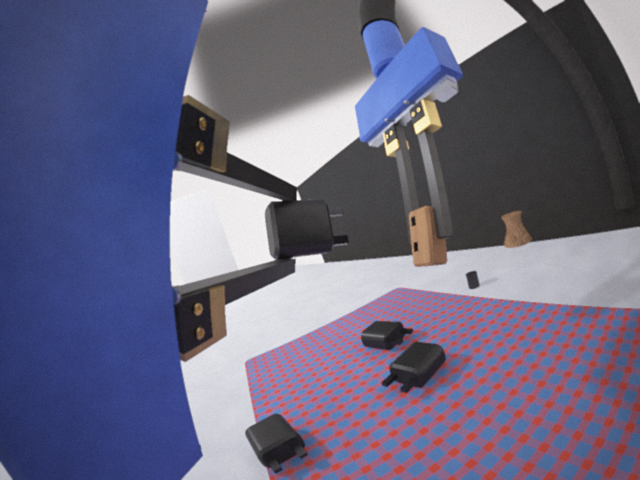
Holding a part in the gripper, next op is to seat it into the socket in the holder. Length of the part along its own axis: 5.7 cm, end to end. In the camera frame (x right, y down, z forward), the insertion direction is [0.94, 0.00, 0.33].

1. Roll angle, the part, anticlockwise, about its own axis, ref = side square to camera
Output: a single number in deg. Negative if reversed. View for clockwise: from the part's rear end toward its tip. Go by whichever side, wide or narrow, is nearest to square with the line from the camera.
13.8

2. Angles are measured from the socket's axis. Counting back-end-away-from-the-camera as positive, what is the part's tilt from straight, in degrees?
-4.1 degrees

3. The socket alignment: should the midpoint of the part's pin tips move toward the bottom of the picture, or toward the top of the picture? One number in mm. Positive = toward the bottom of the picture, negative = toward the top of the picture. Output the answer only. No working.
6

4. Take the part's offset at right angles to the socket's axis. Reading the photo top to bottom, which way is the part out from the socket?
Toward the top

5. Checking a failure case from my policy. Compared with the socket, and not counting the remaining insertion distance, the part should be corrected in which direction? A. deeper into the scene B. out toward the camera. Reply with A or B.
B

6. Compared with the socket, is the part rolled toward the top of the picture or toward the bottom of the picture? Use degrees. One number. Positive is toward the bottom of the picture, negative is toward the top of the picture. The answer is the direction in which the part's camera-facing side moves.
-4.3

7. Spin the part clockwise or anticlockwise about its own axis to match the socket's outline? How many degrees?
clockwise, 4.3°

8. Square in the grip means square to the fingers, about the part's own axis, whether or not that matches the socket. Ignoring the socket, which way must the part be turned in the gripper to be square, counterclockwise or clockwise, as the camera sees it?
It must be turned clockwise in the gripper.
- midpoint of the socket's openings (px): [414, 234]
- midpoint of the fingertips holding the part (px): [290, 229]
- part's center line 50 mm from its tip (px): [279, 230]
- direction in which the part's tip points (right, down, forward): [0.91, -0.09, 0.40]
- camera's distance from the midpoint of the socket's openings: 23.3 cm
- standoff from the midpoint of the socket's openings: 65 mm
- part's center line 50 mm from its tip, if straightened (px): [277, 223]
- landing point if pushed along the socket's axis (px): [413, 227]
